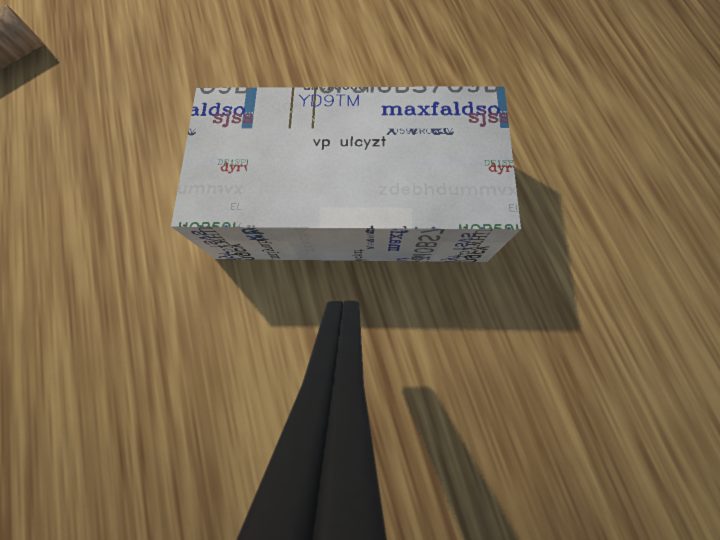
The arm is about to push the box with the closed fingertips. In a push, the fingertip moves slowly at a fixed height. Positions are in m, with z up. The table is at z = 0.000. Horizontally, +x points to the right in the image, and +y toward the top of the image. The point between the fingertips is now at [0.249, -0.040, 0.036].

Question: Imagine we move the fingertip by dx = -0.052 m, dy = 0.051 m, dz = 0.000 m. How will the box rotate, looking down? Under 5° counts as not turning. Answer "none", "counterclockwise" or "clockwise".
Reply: clockwise

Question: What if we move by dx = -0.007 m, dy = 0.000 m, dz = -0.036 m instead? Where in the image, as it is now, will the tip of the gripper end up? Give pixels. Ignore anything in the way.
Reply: [333, 318]

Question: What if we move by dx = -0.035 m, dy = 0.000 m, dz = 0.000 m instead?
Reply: [252, 304]
